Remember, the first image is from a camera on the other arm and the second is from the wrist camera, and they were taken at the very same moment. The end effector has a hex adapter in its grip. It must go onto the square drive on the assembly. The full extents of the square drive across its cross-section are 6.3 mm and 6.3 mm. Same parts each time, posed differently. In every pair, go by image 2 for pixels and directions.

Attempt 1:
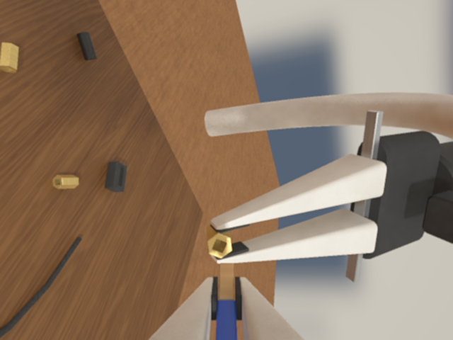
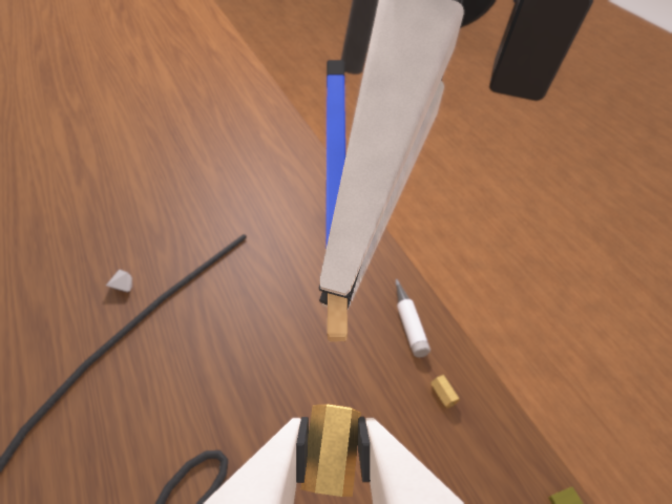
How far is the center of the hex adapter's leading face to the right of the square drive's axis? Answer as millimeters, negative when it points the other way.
0
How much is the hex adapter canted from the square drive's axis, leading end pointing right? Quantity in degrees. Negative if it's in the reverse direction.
7.7

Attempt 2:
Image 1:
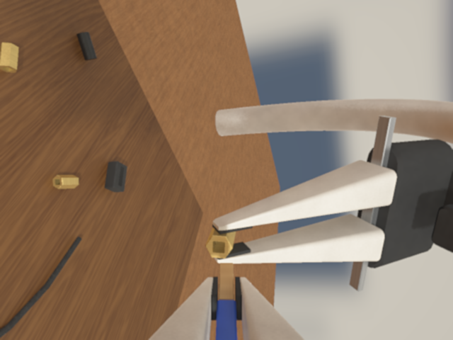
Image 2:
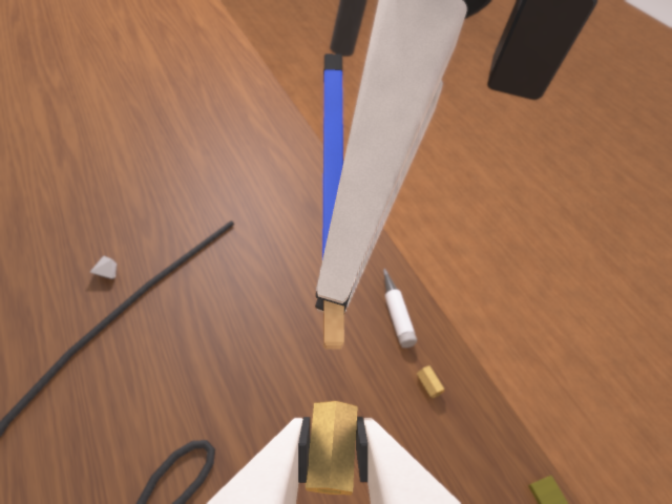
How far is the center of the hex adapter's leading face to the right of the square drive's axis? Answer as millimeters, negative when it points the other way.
1
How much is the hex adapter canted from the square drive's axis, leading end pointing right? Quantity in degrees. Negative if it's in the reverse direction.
4.9
